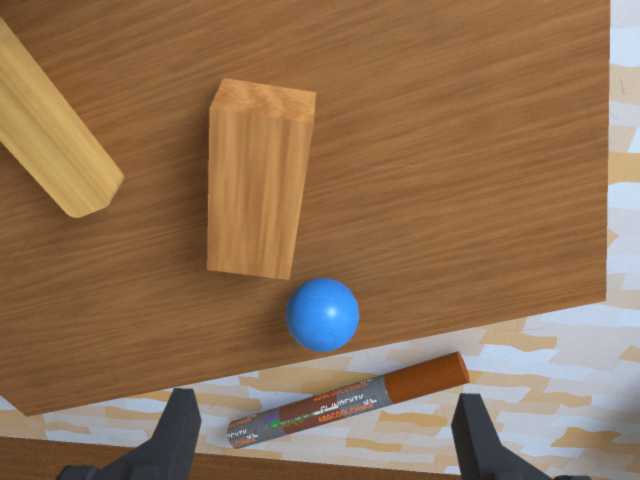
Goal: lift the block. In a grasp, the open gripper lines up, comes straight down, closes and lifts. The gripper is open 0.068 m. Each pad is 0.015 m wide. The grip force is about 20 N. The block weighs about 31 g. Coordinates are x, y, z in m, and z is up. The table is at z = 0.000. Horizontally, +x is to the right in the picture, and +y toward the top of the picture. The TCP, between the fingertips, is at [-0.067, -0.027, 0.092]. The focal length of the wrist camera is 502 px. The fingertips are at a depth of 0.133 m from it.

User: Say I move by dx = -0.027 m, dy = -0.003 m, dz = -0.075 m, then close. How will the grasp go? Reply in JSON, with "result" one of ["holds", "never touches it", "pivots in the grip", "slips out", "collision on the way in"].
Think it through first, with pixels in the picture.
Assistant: Open fingertips: [171, 239] and [347, 241]
Their height above the table: 0.017 m
Way in: clear.
The fingers overlap it by 0.008 m from their tips.
Width at the pads: 0.033 m
Once gripped, the pads press on it about 5° from head-on.
Weight: about 31 g
Center of mass: [258, 185], 0.022 m horizontally from the middle of where it's gripped
The pads can hold that.
Answer: {"result": "holds"}
